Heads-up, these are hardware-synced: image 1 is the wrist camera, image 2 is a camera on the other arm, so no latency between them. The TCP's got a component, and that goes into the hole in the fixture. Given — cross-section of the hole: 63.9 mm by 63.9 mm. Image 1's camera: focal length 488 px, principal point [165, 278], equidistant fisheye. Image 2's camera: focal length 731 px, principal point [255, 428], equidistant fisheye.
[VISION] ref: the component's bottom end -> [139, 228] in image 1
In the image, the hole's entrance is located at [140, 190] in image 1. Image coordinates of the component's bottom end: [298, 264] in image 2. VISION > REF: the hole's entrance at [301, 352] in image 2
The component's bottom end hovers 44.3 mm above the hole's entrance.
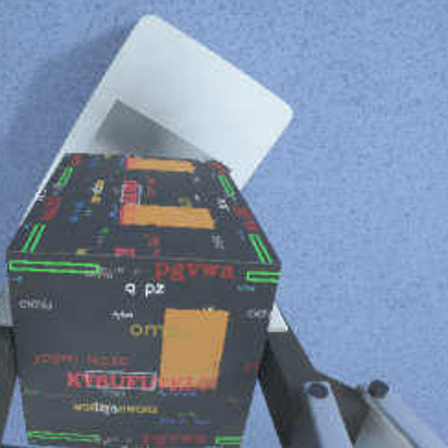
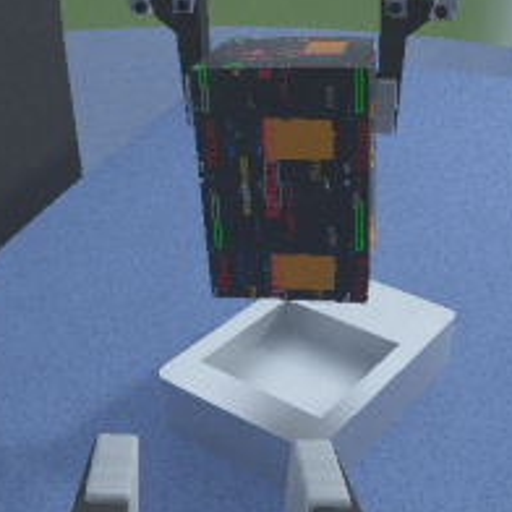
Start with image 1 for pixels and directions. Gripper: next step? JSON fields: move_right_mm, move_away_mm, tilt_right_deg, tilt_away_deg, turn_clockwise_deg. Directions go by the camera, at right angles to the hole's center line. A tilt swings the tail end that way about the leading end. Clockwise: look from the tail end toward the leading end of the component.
{"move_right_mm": 1.7, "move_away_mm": -0.5, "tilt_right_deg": 2, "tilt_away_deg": 1, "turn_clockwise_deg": 28}
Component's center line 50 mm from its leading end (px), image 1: [138, 290]
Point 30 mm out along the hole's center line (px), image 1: [142, 213]
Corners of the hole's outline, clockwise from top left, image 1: [116, 99], [232, 169], [160, 271], [50, 213]
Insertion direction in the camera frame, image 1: [-0.08, -0.48, 0.87]
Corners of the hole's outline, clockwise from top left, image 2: [199, 361], [286, 299], [400, 344], [320, 418]
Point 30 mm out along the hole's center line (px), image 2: [302, 293]
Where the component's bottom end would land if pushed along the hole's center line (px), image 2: [298, 352]
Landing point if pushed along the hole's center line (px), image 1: [136, 191]
